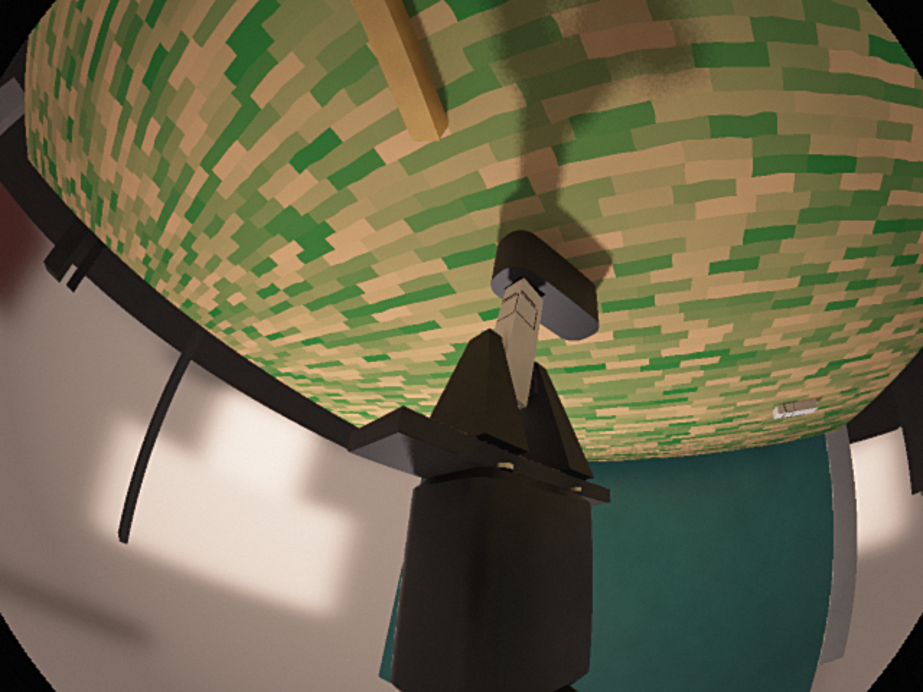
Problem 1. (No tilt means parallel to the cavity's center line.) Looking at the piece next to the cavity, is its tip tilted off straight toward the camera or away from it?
Its tip is tilted off away from the camera.

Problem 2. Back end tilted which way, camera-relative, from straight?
Toward the camera.

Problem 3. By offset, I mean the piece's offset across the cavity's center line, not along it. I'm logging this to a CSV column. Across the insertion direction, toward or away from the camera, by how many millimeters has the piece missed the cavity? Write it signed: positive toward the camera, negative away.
2.6

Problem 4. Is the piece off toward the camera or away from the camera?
toward the camera

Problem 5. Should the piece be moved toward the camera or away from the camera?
away from the camera

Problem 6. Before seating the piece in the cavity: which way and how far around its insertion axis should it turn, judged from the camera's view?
counterclockwise 7°

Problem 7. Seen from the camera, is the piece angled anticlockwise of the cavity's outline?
No

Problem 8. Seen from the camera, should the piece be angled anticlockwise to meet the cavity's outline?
Yes

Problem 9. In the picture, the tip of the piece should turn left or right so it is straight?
left

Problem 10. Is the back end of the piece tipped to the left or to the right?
left
